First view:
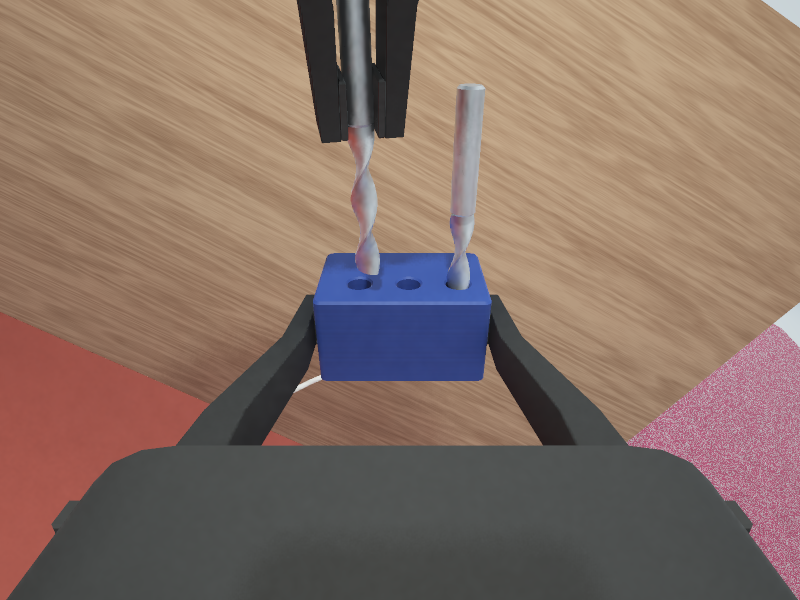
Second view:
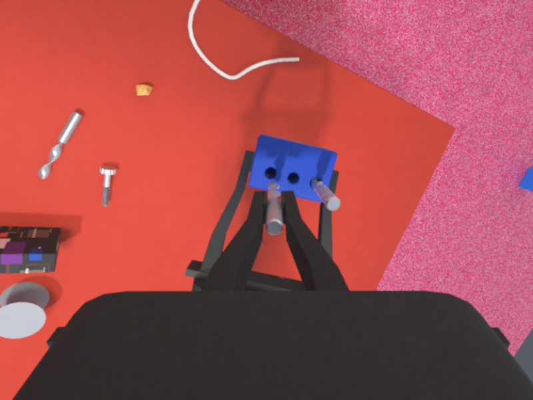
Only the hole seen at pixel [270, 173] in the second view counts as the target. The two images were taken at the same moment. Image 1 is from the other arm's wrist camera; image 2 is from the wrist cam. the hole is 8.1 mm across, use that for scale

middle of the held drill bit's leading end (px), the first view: [368, 271]
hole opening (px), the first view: [359, 283]
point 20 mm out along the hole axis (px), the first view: [356, 227]
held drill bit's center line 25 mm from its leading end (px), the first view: [363, 195]
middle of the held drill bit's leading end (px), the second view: [274, 184]
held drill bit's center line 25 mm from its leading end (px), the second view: [274, 194]
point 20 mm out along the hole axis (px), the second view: [271, 177]
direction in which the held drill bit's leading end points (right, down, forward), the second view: [0.02, -0.29, 0.96]
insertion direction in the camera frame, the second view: [-0.01, -0.24, 0.97]
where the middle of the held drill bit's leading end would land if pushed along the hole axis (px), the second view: [273, 182]
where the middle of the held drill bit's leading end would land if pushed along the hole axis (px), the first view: [368, 292]
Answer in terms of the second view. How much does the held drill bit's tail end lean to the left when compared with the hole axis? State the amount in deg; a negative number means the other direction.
1.3
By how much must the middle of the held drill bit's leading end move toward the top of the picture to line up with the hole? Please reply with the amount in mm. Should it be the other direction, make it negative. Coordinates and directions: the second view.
6.8
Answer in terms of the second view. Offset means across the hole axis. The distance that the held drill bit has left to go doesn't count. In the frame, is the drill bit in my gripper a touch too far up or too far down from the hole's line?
down
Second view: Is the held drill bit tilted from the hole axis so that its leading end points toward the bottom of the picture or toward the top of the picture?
up
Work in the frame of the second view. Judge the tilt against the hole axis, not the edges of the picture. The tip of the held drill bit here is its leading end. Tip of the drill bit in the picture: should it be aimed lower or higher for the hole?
lower
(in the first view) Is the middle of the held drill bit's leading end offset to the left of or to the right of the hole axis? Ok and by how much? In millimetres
3.0 mm right
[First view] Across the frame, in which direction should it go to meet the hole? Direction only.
left
